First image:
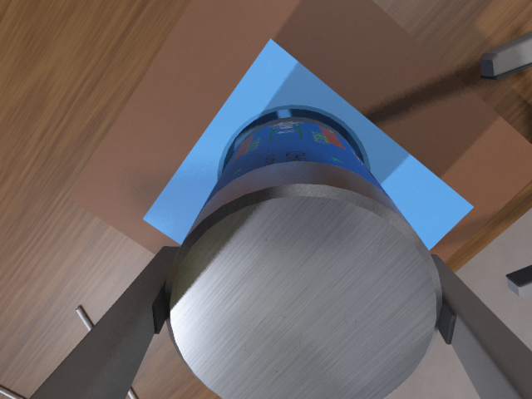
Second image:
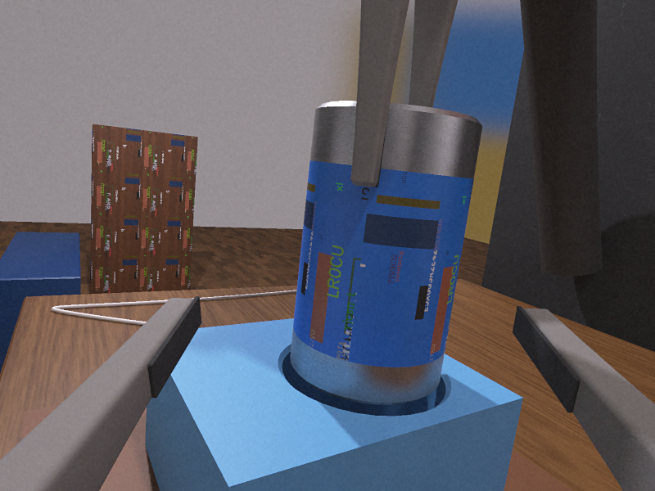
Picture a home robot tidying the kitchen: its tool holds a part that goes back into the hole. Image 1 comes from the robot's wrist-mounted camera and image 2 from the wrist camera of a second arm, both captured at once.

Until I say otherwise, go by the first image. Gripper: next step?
It's lined up and straight, so push it straight in.
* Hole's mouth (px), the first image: (293, 183)
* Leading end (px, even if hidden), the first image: (293, 183)
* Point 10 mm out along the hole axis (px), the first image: (293, 189)
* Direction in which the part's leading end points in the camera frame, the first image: [0.03, -0.33, 0.94]
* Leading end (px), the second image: (363, 367)
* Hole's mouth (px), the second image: (363, 367)
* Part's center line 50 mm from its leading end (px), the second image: (378, 257)
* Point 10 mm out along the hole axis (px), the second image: (366, 346)
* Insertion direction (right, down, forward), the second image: [-0.11, 0.98, 0.18]
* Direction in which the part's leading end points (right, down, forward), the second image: [-0.11, 0.98, 0.18]
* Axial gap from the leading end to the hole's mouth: 0 mm
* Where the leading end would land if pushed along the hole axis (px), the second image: (363, 367)
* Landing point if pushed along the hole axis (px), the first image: (293, 183)
